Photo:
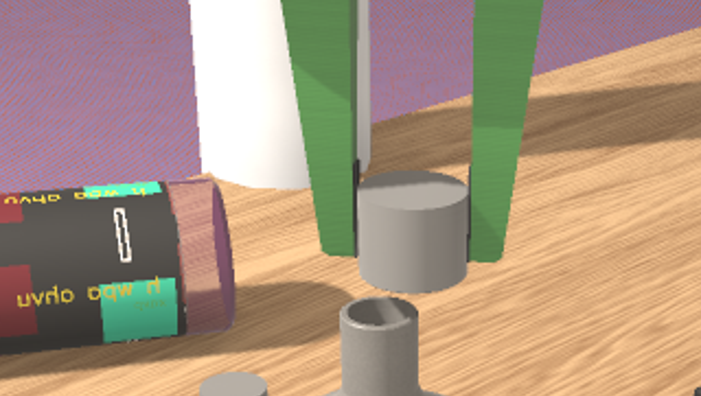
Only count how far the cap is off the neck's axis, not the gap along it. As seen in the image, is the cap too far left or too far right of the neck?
Too far right
